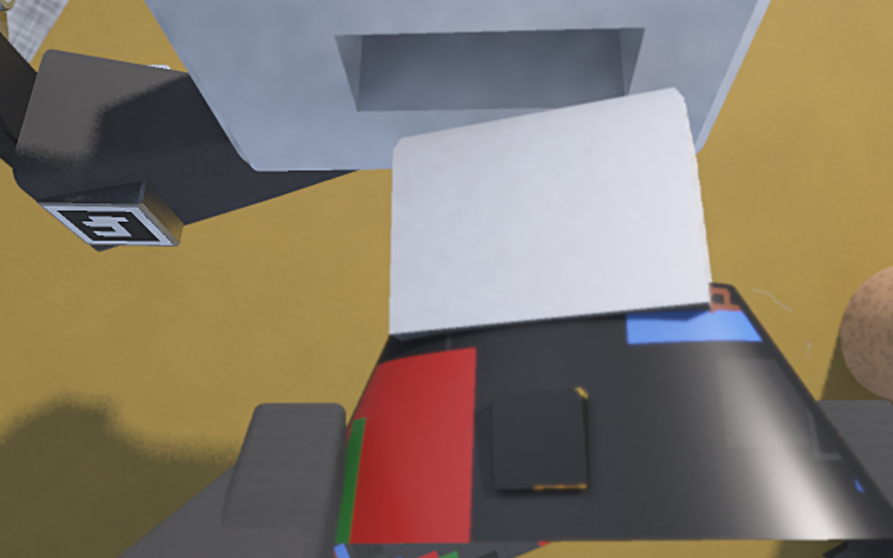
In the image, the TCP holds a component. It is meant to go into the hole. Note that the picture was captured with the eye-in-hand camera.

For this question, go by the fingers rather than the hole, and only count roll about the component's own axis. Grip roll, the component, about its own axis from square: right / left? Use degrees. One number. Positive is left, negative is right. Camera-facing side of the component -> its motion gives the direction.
22

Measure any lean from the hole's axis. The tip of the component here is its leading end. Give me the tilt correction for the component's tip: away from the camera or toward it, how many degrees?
Away from the camera, 2°

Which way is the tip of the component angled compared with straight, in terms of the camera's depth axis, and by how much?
Toward the camera, 2°

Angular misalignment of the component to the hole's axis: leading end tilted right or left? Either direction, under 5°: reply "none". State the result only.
none

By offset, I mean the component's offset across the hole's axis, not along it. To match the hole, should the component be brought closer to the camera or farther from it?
Closer

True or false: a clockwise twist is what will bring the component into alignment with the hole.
True

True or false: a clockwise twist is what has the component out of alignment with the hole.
False

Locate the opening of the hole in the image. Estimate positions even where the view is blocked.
(489, 73)

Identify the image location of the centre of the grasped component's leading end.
(545, 141)

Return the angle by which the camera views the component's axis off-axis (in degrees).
63°

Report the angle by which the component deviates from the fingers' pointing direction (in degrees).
46°

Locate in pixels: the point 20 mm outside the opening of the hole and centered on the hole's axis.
(490, 237)

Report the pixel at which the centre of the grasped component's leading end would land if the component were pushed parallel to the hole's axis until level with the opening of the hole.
(543, 87)

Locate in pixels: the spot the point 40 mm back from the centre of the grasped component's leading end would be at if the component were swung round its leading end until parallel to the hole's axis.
(559, 519)
